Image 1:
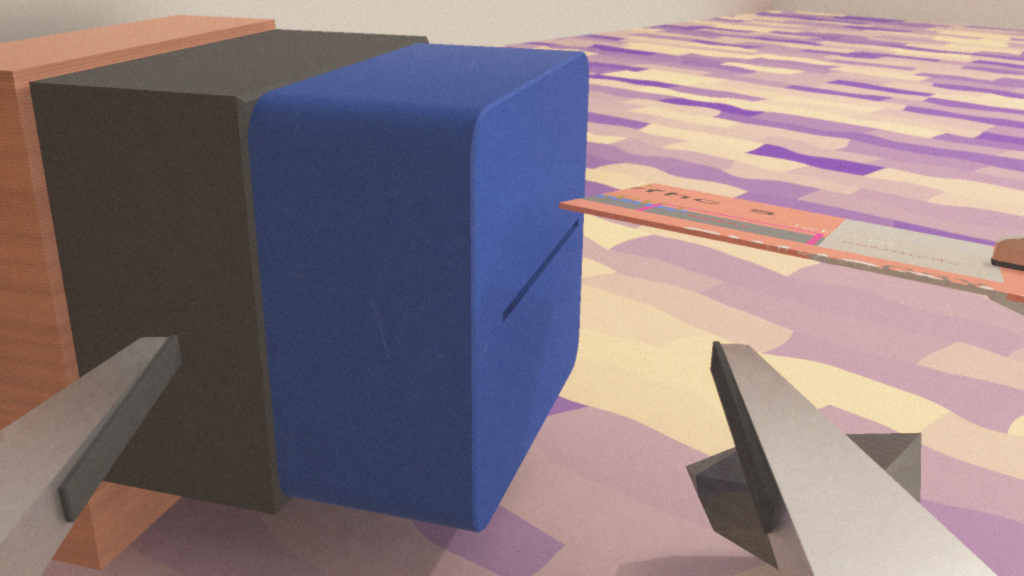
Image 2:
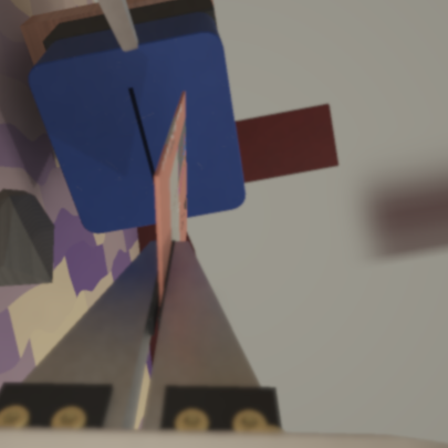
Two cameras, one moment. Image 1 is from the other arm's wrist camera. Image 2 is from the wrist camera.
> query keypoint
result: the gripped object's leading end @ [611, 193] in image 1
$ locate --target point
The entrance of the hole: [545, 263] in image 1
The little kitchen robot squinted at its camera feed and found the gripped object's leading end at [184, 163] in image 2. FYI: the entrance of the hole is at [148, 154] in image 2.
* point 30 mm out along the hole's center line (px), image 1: [705, 281]
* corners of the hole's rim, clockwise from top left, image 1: [578, 218], [577, 226], [503, 321], [503, 311]
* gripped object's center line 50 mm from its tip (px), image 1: [900, 249]
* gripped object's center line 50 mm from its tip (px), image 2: [174, 221]
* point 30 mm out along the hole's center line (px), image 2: [144, 191]
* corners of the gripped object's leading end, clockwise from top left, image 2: [182, 95], [185, 95], [187, 224], [184, 224]
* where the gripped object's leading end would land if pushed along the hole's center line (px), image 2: [184, 150]
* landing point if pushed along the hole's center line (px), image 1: [549, 188]
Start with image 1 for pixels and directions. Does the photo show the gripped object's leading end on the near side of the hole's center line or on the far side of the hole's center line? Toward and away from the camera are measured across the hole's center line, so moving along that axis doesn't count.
near side
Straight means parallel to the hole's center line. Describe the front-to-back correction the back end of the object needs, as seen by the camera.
Leaning away from the camera
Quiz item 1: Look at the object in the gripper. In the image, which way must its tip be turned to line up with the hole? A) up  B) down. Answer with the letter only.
B
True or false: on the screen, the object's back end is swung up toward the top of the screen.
False
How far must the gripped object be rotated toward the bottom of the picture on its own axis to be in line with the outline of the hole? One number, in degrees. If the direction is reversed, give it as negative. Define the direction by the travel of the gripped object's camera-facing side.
10
